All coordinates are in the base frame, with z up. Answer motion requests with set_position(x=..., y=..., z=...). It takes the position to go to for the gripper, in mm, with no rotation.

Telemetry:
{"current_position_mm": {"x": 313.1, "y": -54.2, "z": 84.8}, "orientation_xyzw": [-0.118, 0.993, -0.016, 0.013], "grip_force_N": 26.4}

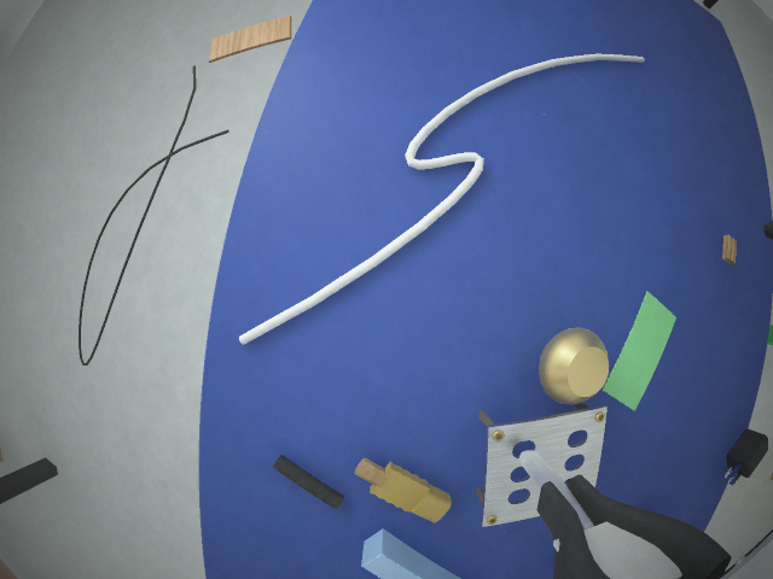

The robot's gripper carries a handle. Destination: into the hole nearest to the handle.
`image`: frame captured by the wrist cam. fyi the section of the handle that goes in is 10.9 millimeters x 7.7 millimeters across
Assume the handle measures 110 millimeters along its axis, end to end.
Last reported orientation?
[-0.118, 0.993, -0.016, 0.013]
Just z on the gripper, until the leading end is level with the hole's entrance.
set_position(x=313.1, y=-54.2, z=76.6)
